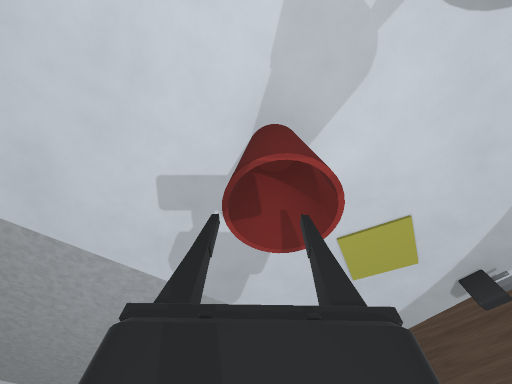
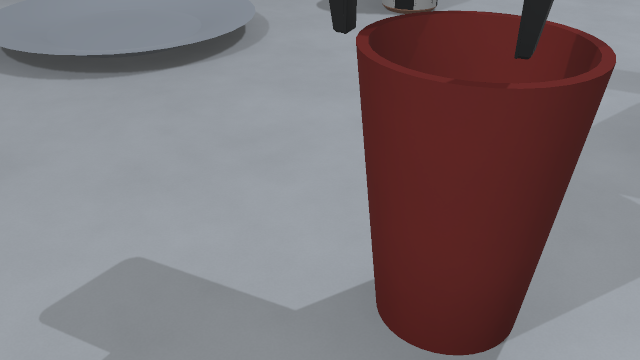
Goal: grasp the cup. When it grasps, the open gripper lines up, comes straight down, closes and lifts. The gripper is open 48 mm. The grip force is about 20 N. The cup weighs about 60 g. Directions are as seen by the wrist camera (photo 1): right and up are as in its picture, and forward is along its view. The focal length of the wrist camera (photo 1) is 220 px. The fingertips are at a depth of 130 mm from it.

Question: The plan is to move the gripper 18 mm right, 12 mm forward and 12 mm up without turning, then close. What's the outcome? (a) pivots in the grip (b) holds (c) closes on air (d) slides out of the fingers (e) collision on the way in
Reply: e

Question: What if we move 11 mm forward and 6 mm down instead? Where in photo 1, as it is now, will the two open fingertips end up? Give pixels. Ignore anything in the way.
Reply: (221, 226) and (296, 226)

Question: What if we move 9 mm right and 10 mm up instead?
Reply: (234, 201) and (315, 202)
